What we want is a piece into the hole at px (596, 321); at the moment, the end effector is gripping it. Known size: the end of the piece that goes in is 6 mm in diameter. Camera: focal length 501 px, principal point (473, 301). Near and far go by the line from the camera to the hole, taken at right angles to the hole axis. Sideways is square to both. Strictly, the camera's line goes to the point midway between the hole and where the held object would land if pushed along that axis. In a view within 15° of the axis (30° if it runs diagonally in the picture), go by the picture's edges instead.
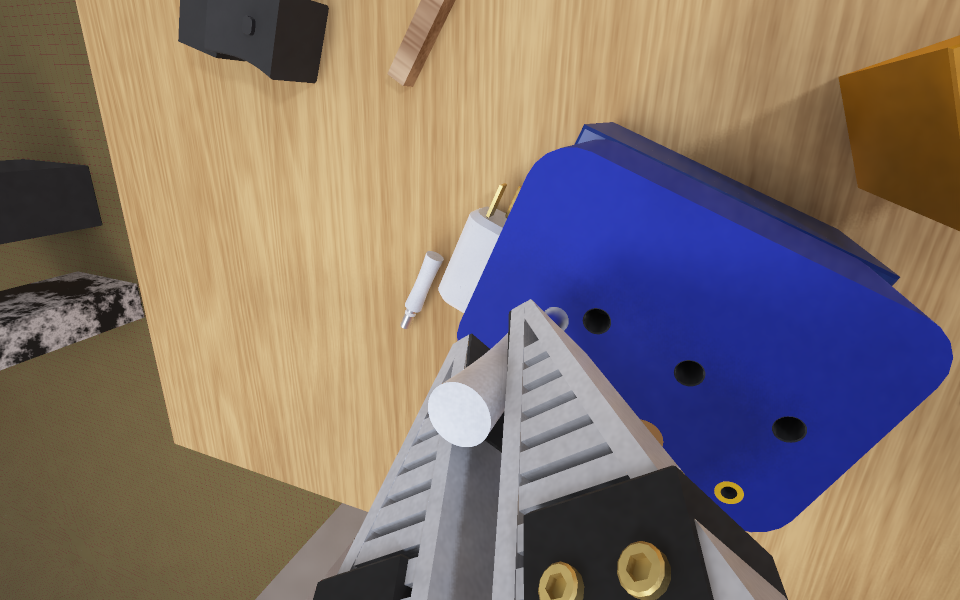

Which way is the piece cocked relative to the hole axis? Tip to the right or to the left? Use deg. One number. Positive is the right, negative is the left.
4
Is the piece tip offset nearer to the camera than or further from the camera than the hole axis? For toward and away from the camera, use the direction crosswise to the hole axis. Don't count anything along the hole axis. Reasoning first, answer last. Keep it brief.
Tip at (555, 319), hole at (596, 321)
Gap along the axis ≈ 16.5 mm
Pushed straight in, it lands at (571, 296)
Its miss has a component of 10.4 px nearer to the camera
Scale that way ≈ 3.78 px/mm
Offset = 10.4 / 3.78 = 2.8 mm
Answer: nearer
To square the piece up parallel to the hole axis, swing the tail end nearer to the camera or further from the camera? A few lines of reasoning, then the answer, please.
Tip at (555, 319)
30 mm back along its center line: (504, 370)
If it were straight, that would be at (513, 383)
The difference has a component of 6.9 px nearer to the camera
At about 5.09 px/mm, that's 6.9 / 5.09 = 1.4 mm
Its tail end leans asin(1.4 / 30) = 3° that way, so its tip points further from the camera
Answer: further
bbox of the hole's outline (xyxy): [584, 309, 609, 333]
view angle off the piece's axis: 23 degrees
